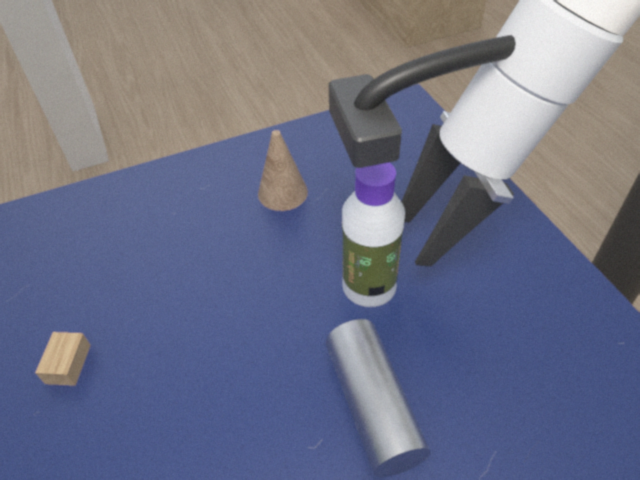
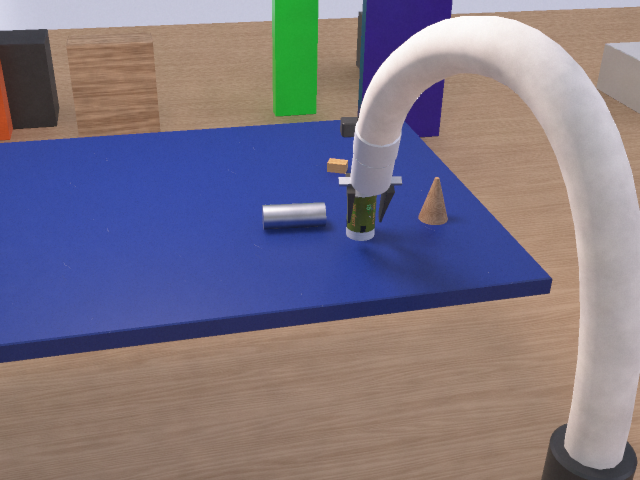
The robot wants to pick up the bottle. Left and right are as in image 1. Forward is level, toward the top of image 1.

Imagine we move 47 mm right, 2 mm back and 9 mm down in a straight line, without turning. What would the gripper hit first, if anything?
Nothing
